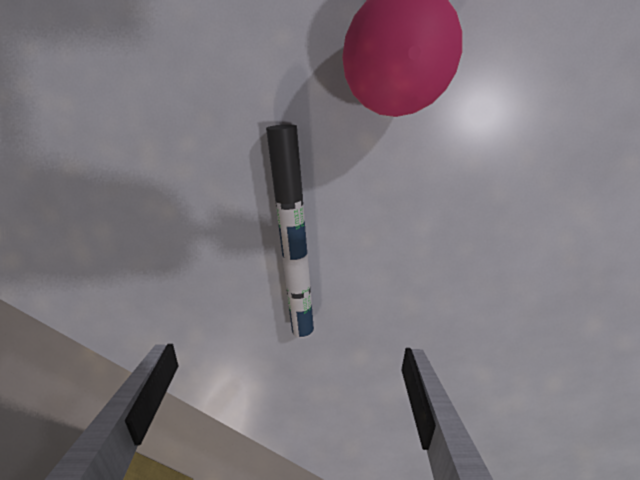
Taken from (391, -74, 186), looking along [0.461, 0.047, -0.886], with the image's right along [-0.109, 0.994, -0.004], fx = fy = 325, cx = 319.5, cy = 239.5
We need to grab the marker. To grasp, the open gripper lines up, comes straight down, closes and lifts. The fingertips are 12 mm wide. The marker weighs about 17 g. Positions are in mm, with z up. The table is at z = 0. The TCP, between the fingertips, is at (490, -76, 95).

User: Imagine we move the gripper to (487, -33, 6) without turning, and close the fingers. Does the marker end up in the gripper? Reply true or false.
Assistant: false
